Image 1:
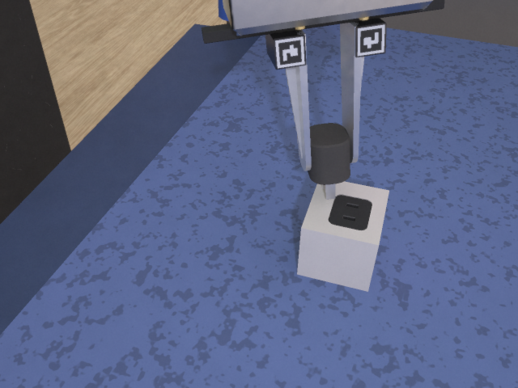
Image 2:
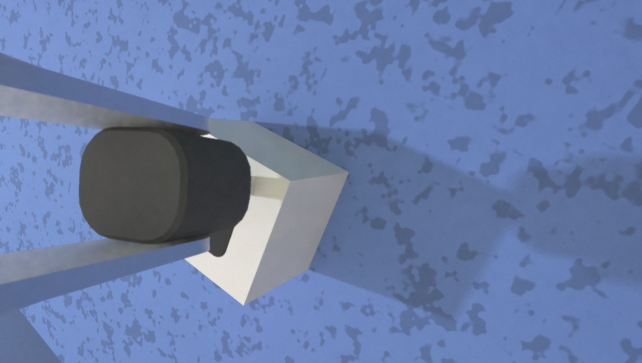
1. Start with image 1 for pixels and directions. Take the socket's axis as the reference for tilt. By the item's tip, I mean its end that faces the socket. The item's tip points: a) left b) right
b
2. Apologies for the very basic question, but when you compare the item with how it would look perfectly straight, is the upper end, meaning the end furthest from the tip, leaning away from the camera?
Yes
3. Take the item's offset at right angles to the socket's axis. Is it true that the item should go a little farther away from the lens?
No
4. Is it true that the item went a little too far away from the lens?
Yes
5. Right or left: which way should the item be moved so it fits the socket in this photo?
right
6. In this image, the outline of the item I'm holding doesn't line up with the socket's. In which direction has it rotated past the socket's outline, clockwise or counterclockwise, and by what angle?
Counterclockwise, 23°.
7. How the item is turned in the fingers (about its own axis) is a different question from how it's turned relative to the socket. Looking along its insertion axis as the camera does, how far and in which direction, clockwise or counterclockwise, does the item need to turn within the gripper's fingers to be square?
It needs to turn 4° counterclockwise in the fingers.
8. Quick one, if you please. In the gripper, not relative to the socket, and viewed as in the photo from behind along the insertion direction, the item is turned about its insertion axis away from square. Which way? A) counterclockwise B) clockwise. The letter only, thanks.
B
